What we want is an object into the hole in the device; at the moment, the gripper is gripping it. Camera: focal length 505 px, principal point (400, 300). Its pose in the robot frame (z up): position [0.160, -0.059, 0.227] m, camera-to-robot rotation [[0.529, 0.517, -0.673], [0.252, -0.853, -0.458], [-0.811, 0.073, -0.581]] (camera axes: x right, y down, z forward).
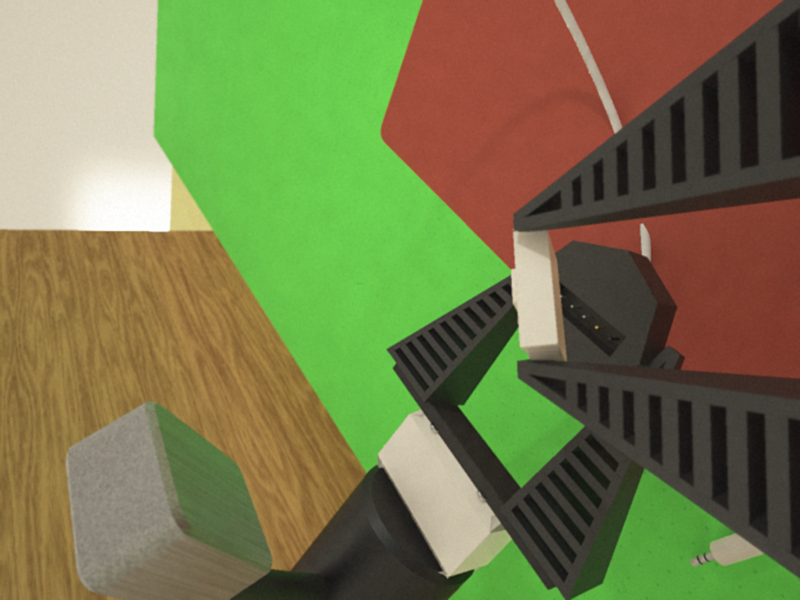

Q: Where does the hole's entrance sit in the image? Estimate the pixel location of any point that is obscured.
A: (581, 316)
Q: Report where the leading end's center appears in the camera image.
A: (546, 312)
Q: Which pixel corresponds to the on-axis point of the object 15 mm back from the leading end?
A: (537, 291)
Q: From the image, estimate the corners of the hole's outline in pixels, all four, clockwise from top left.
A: (556, 279), (626, 337), (609, 357), (543, 298)
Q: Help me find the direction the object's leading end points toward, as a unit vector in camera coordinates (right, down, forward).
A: [0.40, 0.40, 0.82]
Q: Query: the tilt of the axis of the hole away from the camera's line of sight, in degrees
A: 29
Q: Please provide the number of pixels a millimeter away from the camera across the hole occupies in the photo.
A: 2.6
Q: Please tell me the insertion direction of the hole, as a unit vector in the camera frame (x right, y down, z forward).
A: [0.75, 0.09, 0.66]
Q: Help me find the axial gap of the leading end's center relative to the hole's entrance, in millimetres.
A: 35.5
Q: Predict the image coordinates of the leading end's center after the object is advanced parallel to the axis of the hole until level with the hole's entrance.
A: (605, 319)
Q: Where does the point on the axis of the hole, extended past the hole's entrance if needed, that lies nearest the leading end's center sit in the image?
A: (522, 308)
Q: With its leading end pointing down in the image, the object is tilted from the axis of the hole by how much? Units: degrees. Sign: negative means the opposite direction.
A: 21
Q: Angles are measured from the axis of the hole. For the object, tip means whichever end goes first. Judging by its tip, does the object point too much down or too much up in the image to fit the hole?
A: down
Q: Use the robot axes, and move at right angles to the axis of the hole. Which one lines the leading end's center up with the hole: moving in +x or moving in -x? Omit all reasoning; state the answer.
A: -x
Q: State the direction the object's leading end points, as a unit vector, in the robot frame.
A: [-0.13, -0.62, -0.78]
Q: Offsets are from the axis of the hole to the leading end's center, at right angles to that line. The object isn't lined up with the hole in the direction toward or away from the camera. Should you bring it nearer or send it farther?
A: Farther
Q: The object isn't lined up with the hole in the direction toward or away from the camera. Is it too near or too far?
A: Too near
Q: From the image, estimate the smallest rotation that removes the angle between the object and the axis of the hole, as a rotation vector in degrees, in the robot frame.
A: [28, -8, 1]
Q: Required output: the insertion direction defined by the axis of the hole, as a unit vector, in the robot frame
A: [0.00, -0.19, -0.98]
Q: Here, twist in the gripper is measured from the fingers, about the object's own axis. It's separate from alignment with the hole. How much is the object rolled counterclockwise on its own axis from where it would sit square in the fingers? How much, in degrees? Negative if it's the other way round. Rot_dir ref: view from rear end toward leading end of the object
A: 7
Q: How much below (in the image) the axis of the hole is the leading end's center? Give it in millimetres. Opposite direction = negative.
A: 0.2
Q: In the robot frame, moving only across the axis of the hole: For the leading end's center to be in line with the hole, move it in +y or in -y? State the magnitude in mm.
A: 3.6 mm -y
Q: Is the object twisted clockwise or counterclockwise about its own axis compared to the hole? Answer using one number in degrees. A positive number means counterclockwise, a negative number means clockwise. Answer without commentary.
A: -39
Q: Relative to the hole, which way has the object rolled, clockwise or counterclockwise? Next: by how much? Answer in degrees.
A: 39 degrees clockwise
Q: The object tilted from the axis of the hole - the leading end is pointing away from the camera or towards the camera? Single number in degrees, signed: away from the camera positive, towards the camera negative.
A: 20
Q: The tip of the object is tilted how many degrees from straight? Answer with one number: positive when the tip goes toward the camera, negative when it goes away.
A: -20°
